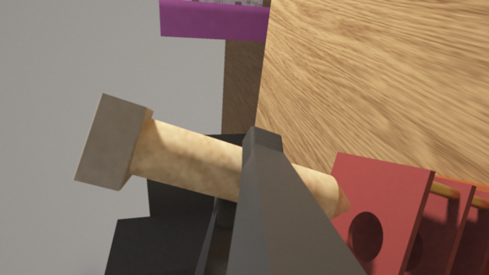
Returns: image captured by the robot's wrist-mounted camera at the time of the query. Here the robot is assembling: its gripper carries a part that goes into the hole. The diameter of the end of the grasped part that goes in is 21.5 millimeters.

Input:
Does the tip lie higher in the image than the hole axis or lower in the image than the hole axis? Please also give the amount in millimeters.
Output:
higher, 10.7 mm

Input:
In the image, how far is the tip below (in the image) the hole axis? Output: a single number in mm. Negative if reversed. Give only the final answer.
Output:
-10.7

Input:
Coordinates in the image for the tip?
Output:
(347, 206)

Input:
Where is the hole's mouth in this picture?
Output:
(364, 236)

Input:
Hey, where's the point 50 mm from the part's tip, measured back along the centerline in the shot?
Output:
(244, 176)

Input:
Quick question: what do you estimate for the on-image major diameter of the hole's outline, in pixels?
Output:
51 px

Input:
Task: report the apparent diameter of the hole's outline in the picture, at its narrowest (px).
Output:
35 px

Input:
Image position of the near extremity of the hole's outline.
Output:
(382, 242)

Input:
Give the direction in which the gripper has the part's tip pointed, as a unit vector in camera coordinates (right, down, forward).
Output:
[0.92, 0.30, 0.25]

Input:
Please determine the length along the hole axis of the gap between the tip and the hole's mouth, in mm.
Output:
10.0 mm

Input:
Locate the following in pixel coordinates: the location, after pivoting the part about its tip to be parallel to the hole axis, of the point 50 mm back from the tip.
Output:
(244, 176)

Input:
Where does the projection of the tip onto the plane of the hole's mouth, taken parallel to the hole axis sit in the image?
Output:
(365, 211)
